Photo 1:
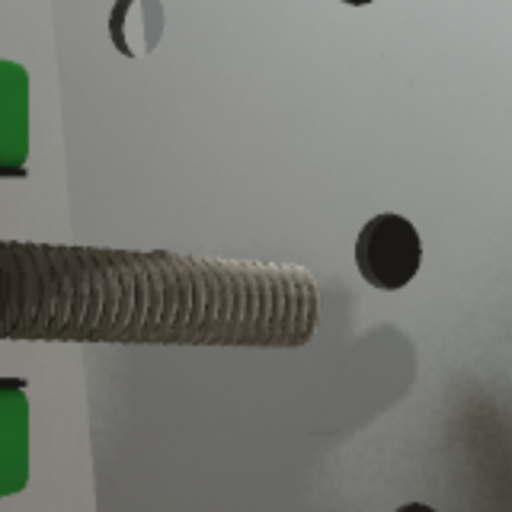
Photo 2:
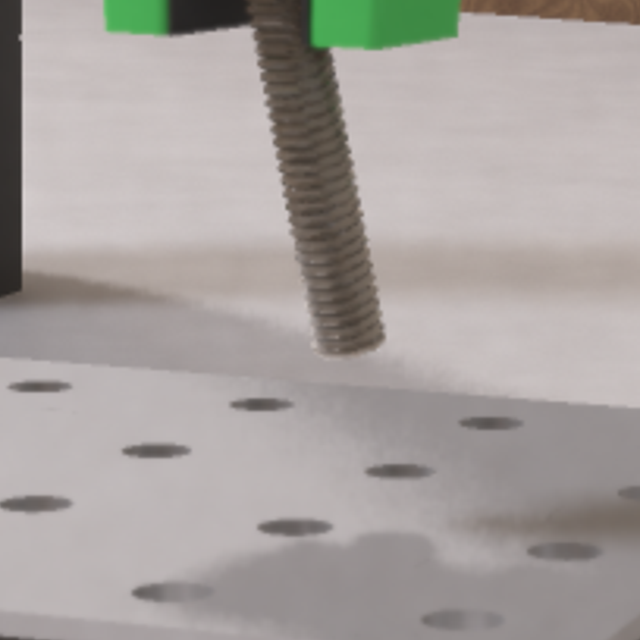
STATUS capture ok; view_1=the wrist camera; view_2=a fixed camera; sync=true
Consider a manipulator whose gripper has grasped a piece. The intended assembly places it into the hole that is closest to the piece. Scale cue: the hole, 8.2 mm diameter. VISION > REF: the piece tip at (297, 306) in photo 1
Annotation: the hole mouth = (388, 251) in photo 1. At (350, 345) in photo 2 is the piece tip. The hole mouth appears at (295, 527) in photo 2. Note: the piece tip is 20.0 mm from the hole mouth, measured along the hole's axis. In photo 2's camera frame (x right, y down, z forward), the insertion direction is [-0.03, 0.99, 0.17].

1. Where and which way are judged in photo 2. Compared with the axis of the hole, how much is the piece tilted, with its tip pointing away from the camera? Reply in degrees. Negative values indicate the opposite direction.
12

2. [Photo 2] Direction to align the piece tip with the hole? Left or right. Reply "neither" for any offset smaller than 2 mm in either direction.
left

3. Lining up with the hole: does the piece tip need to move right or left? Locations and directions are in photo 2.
left

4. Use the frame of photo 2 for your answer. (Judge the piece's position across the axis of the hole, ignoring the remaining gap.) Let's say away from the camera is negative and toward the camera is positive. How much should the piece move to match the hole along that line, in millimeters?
-0.8 mm

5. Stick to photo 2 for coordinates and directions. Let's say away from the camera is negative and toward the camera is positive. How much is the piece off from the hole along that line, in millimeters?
+0.8 mm

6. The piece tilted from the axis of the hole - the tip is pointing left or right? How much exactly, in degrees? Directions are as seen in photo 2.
10° right

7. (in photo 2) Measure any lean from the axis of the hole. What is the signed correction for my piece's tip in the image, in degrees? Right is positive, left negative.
-10°

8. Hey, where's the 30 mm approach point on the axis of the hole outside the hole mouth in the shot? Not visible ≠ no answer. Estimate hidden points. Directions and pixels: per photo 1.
(212, 246)

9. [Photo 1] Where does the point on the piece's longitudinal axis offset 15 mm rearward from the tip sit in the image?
(163, 298)

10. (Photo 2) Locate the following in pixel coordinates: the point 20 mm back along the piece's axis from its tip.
(316, 171)

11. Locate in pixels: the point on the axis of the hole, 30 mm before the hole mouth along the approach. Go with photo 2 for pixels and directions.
(296, 251)

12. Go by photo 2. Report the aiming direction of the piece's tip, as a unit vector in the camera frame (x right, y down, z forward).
[0.13, 0.91, 0.39]

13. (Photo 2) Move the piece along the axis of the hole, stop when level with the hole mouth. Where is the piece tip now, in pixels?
(349, 528)

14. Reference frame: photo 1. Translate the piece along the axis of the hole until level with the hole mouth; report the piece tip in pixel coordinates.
(405, 303)
